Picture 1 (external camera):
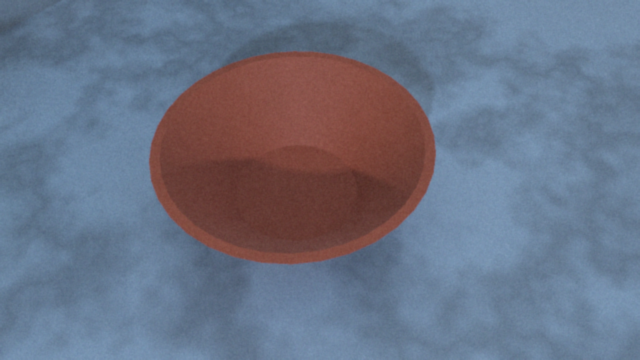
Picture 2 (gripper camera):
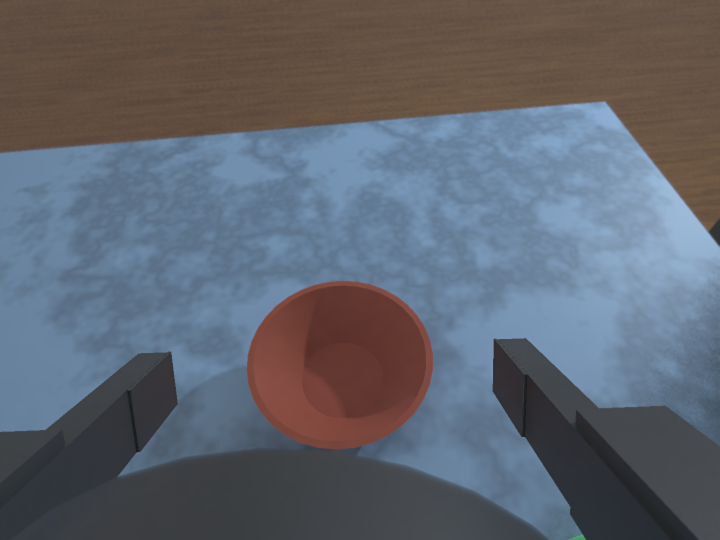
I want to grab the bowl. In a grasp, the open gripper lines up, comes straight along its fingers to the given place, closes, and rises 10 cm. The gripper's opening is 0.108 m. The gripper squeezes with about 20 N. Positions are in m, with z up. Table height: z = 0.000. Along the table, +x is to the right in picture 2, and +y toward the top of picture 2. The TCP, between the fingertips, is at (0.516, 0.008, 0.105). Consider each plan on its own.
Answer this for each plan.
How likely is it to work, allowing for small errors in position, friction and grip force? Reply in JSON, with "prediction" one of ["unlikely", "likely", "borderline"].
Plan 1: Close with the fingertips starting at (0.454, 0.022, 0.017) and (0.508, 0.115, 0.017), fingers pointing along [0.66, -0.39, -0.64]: {"prediction": "unlikely"}
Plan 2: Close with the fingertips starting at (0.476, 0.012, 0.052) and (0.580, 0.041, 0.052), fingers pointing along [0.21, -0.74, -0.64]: {"prediction": "unlikely"}
